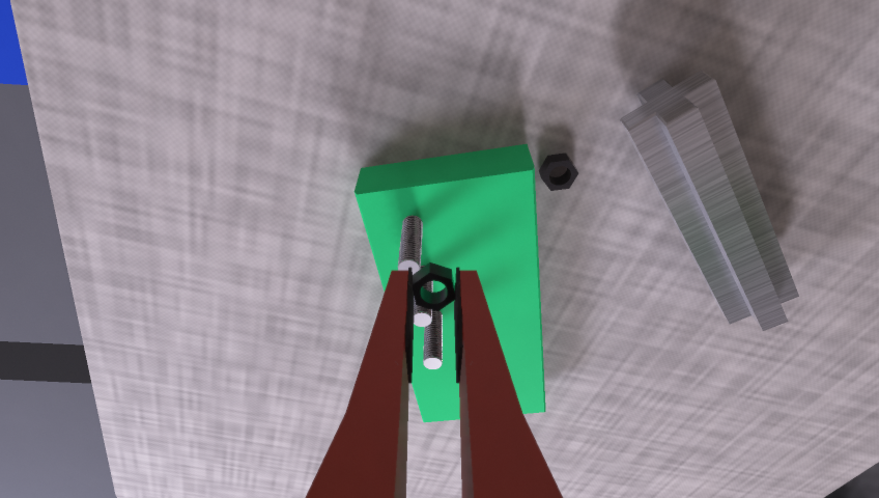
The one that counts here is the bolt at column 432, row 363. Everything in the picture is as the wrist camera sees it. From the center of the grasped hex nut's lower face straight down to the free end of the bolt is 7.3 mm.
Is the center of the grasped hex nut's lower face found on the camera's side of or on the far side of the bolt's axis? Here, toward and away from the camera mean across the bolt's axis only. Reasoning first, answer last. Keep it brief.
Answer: Leading end at (434, 281), bolt at (432, 363)
Gap along the axis ≈ 7.3 mm
Pushed straight on, it lands at (434, 262)
Its miss has a component of 100.6 px towards the camera
Scale that way ≈ 2.57 px/mm
Offset = 100.6 / 2.57 = 39.1 mm
Answer: Camera's side

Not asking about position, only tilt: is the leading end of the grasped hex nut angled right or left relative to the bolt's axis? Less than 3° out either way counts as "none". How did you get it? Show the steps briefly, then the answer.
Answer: Leading end at (434, 281)
10 mm back along its center line: (433, 304)
If it were straight, that would be at (433, 309)
The difference has a component of 0.1 px right
At about 4.4 px/mm, that's 0.1 / 4.4 = 0.0 mm
Its rear end leans asin(0.0 / 10) = 0° that way
Answer: none

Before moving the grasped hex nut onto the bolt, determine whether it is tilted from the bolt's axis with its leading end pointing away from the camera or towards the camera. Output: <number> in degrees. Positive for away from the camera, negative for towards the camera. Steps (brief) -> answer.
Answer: Leading end at (434, 281)
10 mm back along its center line: (433, 304)
If it were straight, that would be at (433, 309)
The difference has a component of 4.9 px towards the camera
At about 3.22 px/mm, that's 4.9 / 3.22 = 1.5 mm
Its rear end leans asin(1.5 / 10) = 9° that way, so its leading end points away from the camera
Answer: 9

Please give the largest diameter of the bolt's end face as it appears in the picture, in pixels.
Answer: 19

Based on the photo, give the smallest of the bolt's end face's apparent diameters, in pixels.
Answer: 12

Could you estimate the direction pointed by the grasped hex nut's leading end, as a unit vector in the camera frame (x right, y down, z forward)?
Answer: [0.01, -0.47, 0.88]

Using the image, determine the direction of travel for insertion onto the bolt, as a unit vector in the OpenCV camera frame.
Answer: [0.01, -0.60, 0.80]

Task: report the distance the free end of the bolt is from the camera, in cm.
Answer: 15.3 cm
